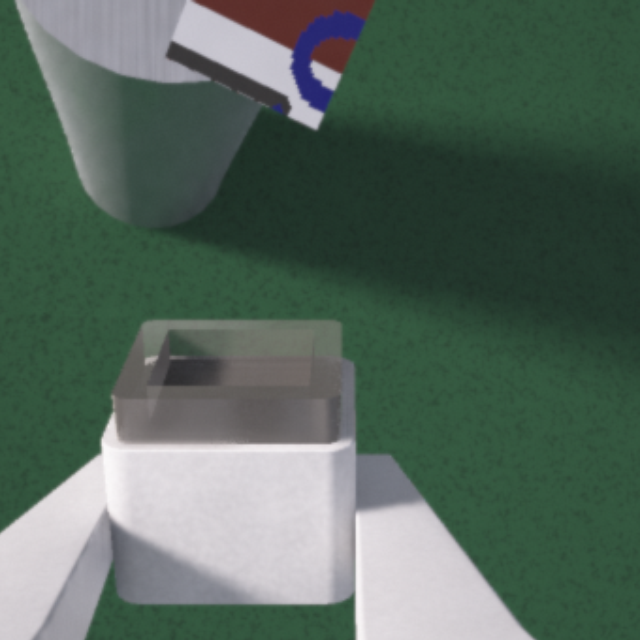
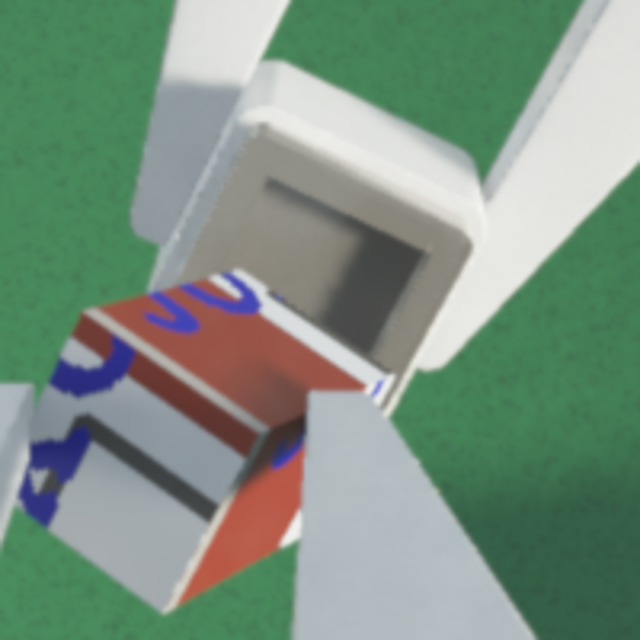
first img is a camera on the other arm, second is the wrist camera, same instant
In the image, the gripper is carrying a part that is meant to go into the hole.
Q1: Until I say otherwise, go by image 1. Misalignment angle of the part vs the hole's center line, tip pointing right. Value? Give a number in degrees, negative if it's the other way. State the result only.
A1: -25
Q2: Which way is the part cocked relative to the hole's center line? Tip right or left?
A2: left
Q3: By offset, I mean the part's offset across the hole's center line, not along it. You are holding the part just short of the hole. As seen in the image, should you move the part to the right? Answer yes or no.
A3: No
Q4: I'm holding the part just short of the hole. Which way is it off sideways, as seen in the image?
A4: Right.
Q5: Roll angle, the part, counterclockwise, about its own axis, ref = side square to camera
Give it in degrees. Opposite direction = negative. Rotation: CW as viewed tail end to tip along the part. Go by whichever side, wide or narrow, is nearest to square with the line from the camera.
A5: -1
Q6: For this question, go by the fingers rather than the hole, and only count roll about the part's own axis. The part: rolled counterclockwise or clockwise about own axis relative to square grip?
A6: clockwise
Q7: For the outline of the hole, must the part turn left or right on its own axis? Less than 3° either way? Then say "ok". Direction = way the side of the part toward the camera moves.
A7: ok
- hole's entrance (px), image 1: (234, 356)
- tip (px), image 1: (248, 81)
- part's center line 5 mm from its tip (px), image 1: (268, 33)
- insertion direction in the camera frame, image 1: [0.00, 0.90, 0.44]
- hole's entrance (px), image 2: (310, 292)
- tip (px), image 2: (274, 401)
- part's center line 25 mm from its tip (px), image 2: (123, 462)
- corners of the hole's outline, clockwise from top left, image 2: (268, 176), (432, 254), (350, 404), (191, 330)
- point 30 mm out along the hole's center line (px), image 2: (301, 417)
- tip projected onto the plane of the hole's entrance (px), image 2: (286, 281)
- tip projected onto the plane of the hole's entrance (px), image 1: (257, 356)
